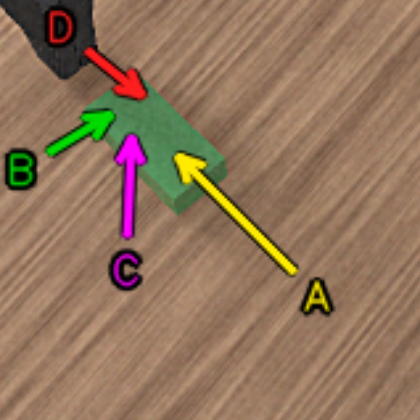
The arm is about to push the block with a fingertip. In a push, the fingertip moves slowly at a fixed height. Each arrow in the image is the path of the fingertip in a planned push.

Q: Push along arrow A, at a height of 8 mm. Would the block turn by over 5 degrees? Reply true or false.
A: false
